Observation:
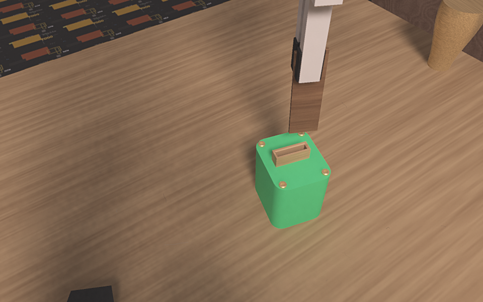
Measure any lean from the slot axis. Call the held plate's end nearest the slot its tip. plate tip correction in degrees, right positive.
-2
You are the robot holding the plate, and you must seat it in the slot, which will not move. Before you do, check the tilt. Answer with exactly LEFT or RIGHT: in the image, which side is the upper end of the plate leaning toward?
LEFT
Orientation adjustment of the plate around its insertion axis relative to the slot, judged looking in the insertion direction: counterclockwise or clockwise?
counterclockwise
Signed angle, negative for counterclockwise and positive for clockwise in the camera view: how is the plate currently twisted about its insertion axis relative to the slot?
12°
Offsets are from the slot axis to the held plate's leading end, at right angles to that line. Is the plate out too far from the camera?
Yes
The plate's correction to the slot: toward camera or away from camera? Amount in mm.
Toward camera, 12.9 mm.
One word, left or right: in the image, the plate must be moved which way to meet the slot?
left
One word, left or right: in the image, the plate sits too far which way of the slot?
right
